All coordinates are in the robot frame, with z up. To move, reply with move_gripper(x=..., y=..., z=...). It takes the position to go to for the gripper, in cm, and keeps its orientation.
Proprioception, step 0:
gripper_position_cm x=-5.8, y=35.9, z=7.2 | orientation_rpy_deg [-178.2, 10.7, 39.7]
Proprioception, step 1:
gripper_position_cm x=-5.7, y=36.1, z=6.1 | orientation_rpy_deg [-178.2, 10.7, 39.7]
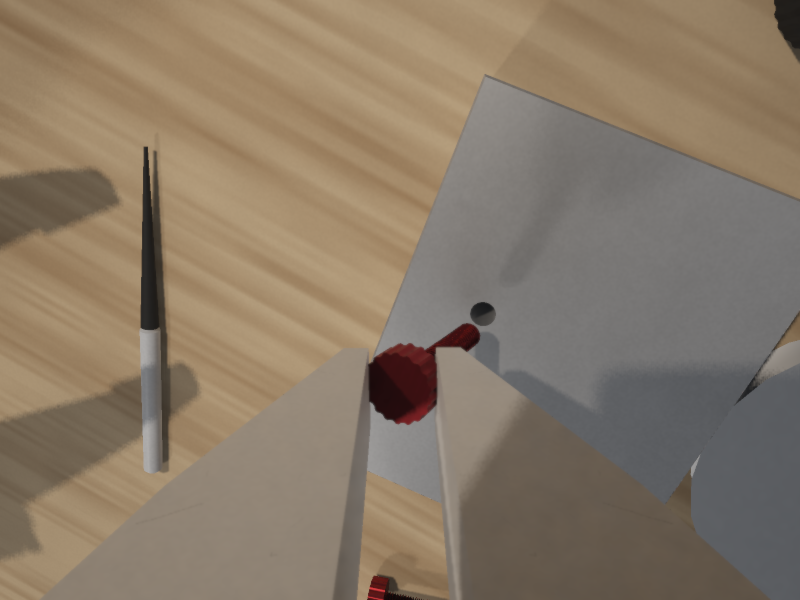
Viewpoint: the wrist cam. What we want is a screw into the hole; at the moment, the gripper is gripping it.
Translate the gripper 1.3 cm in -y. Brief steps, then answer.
Now at x=-5.7, y=36.1, z=6.1
Move by x=0.0, y=-1.3, z=0.0
x: -5.7 + 0.0 = -5.7
y: 36.1 - 1.3 = 34.8
z: 6.1 + 0.0 = 6.1
Answer: move_gripper(x=-5.7, y=34.8, z=6.1)
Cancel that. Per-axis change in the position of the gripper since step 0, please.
x=0.1, y=0.2, z=-1.1
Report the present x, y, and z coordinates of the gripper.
x=-5.7, y=36.1, z=6.1
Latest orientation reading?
[-178.2, 10.7, 39.7]
